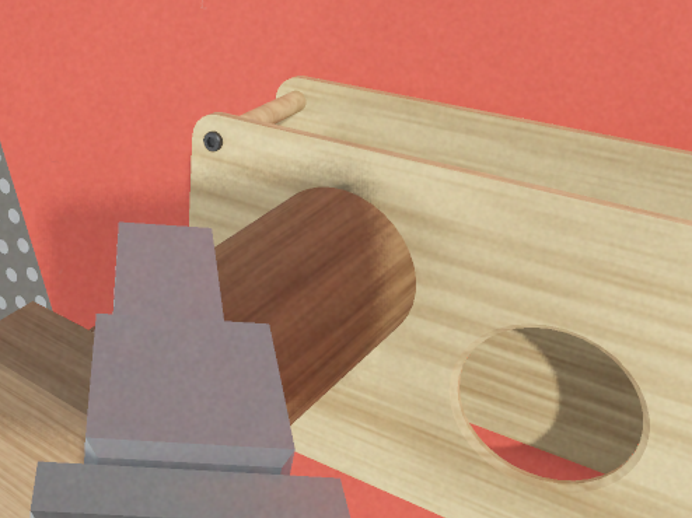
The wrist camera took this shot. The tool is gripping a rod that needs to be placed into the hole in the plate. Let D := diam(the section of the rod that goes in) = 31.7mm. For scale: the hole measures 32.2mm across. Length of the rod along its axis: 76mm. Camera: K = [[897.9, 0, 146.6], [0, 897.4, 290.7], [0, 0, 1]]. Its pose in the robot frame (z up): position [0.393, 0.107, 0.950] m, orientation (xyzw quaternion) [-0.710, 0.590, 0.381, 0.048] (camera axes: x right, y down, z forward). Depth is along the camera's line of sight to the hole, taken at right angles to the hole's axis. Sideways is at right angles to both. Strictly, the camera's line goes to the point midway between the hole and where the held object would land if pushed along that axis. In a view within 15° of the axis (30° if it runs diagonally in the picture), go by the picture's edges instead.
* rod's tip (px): (339, 264)
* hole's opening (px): (543, 410)
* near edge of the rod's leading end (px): (376, 208)
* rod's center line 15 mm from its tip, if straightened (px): (301, 295)
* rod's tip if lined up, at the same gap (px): (532, 427)
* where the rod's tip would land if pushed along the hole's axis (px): (354, 252)

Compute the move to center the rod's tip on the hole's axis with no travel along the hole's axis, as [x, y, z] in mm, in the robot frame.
[-19.8, -40.1, 0.0]

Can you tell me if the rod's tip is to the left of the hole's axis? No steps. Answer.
yes

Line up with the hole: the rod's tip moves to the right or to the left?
right

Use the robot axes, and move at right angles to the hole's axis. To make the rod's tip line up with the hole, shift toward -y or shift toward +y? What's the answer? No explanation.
-y

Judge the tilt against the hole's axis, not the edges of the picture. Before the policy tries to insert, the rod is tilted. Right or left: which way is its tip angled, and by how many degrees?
Right, 3 degrees

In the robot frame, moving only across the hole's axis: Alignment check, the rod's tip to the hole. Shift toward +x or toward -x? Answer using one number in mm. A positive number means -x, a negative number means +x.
19.8

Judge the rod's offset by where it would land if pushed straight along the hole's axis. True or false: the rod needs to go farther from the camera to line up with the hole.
True

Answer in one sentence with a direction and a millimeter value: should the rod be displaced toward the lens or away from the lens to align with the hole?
It should be displaced 1.1 mm away from the lens.

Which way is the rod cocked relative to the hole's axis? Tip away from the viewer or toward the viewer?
toward

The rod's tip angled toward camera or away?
toward

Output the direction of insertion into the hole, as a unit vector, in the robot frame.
[0.00, 0.00, -1.00]
